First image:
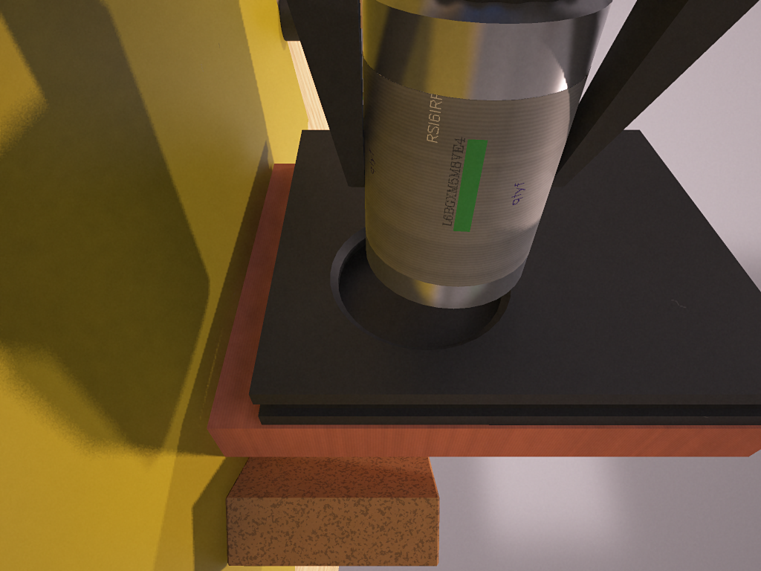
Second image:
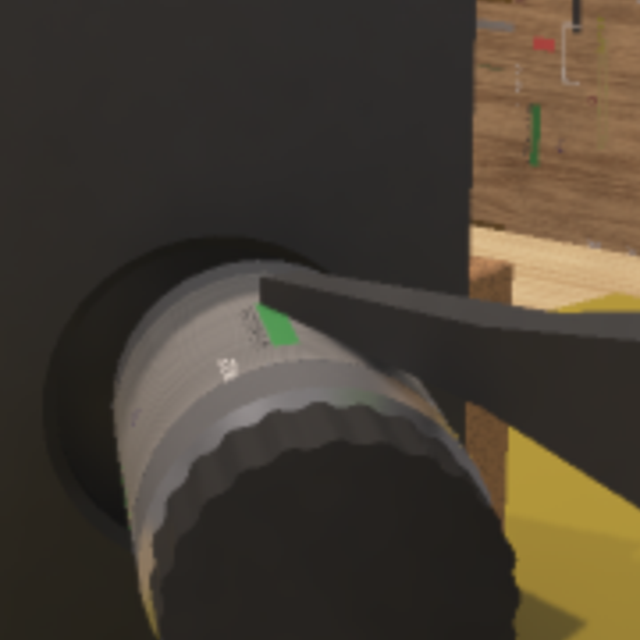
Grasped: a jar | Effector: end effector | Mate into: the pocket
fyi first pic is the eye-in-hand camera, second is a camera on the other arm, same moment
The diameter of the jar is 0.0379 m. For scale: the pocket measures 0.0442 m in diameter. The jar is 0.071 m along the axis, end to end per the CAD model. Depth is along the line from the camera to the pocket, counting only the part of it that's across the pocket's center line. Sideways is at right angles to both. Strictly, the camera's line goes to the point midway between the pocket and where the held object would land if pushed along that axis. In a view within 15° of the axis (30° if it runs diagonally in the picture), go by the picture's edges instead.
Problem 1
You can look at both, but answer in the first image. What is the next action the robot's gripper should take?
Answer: Tilt the jar's back end 2.1° to the near side, pivoting on its leading end. Move the jar 5 mm left and 3 mm to the far side. Then guide it straight in.

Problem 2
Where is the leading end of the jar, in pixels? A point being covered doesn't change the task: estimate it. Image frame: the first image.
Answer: [443, 254]

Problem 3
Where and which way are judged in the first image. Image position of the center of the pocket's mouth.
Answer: [419, 274]

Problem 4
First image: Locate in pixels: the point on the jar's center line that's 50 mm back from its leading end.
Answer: [476, 34]

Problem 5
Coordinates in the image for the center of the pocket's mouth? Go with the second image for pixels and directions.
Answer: [217, 407]

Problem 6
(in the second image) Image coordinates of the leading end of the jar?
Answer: [256, 397]

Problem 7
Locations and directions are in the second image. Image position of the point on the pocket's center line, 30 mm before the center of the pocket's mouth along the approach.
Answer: [250, 480]

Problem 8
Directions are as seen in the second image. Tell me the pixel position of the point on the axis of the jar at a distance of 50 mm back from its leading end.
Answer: [310, 535]

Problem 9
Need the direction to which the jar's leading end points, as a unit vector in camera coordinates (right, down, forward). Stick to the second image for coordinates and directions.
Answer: [-0.20, -0.24, 0.95]

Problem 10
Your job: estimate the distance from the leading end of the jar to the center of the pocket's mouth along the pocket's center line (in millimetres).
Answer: 11 mm

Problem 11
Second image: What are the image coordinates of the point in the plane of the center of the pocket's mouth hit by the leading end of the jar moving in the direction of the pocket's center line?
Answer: [243, 373]

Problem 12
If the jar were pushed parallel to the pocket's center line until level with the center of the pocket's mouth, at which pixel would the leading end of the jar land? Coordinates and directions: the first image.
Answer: [438, 284]

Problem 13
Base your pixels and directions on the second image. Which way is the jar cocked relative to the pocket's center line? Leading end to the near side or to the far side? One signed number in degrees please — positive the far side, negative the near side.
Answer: 0.9
